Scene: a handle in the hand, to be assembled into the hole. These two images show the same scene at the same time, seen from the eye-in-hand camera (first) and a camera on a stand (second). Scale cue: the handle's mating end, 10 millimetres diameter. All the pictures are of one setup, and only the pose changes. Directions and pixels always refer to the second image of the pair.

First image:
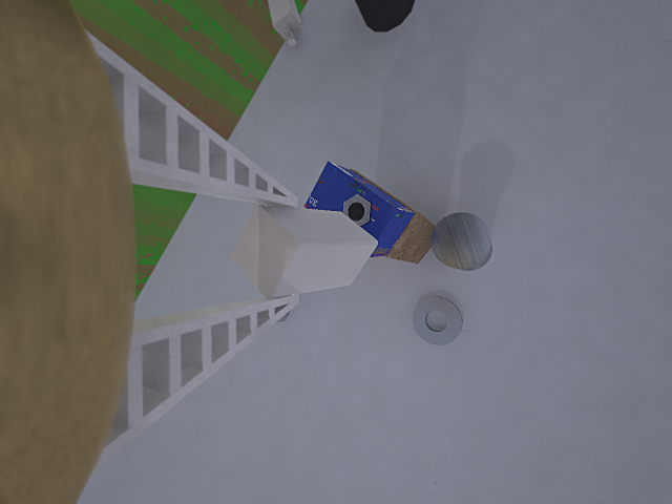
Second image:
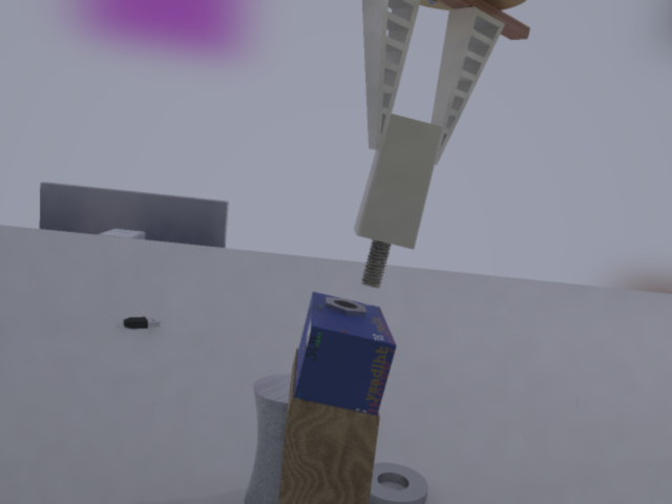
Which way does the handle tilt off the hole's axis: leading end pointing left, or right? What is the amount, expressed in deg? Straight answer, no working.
0.0°
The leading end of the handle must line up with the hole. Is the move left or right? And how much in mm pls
Left, 8.7 mm

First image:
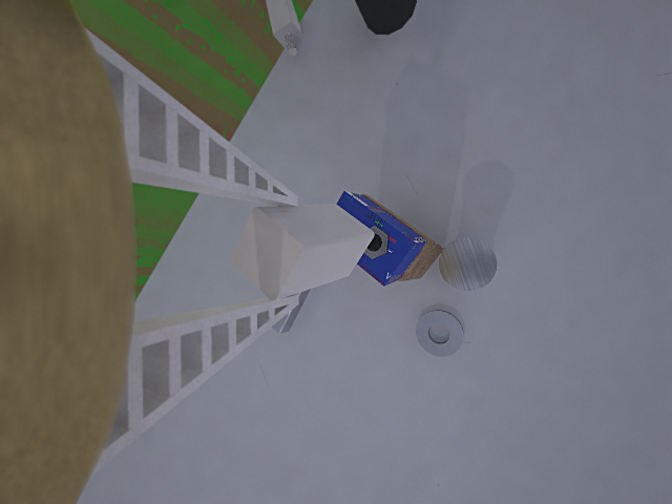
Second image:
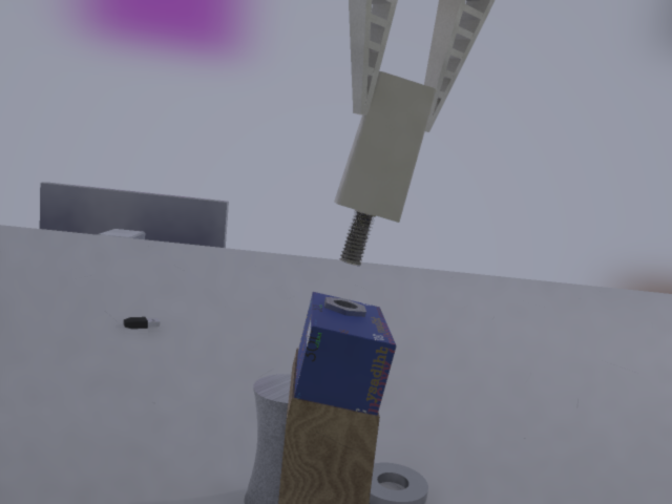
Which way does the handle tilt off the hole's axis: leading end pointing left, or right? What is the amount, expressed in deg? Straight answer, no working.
Left, 2.6°
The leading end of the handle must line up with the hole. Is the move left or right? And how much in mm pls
Right, 2.7 mm

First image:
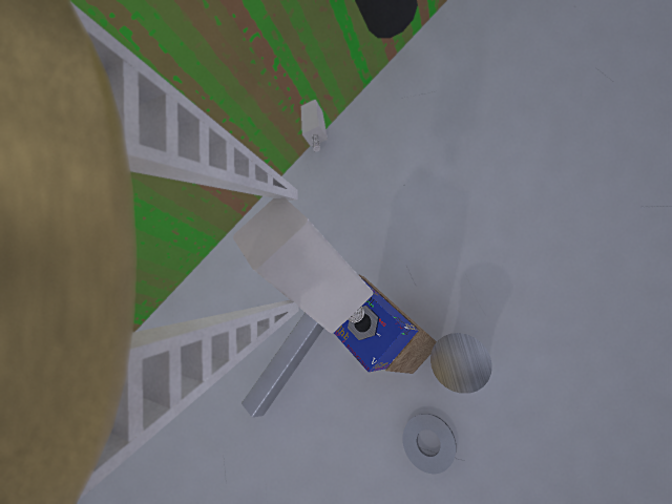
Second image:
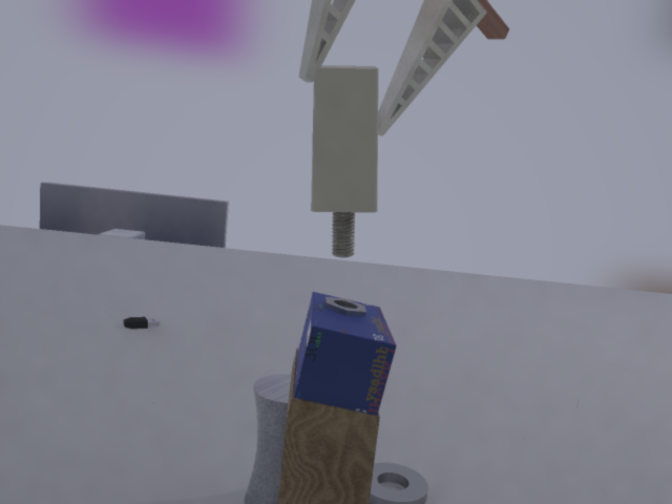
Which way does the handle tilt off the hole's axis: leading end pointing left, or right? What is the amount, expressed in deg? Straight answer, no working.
Right, 12.3°
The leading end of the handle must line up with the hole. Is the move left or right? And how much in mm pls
Right, 6.5 mm
